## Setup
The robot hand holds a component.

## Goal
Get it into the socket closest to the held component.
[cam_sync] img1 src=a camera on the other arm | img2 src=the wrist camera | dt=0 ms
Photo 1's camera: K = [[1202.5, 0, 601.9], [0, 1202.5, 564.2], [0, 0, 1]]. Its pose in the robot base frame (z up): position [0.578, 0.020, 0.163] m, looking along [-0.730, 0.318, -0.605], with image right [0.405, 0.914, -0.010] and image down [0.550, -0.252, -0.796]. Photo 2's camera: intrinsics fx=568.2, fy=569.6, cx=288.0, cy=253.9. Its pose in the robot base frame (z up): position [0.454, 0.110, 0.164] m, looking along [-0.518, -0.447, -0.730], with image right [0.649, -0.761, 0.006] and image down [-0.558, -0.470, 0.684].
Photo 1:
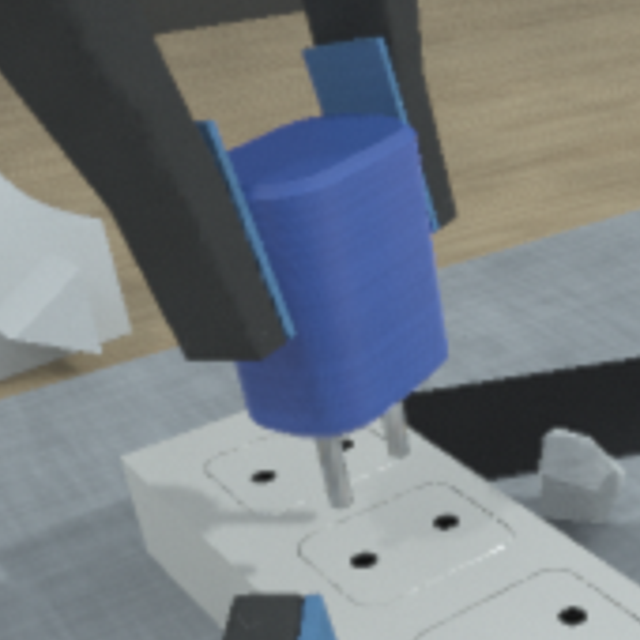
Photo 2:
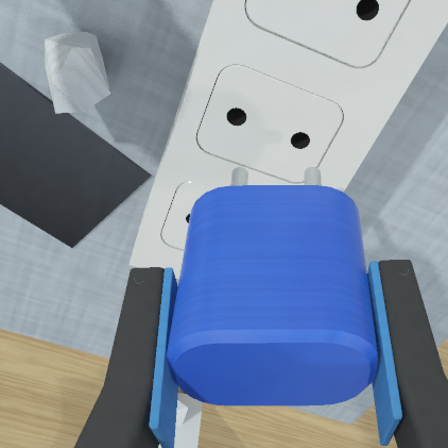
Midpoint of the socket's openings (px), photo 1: (405, 540)
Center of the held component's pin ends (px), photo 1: (371, 478)
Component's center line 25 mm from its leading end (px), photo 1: (346, 356)
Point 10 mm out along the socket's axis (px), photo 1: (400, 498)
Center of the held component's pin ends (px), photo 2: (276, 172)
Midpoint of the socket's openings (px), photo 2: (268, 129)
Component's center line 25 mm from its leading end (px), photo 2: (275, 240)
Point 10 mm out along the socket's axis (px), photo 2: (268, 148)
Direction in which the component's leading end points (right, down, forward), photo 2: [0.00, -0.73, 0.68]
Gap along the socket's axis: 14.5 mm
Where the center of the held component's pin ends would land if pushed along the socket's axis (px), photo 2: (276, 142)
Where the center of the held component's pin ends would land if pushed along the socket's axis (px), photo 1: (381, 541)

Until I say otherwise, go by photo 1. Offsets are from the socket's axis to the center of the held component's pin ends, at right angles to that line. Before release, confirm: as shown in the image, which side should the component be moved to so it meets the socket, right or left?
Right

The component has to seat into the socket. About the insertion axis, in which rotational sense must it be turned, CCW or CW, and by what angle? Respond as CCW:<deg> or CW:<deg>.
CW:23

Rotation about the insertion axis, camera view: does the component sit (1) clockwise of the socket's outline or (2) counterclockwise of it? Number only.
2

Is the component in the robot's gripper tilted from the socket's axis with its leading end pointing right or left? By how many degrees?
3° right

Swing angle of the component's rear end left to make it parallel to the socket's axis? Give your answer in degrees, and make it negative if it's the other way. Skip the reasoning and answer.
-3

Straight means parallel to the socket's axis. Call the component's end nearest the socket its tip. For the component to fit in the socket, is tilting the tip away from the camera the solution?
Yes

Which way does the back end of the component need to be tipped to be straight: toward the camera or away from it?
The back end needs to be tipped toward the camera.
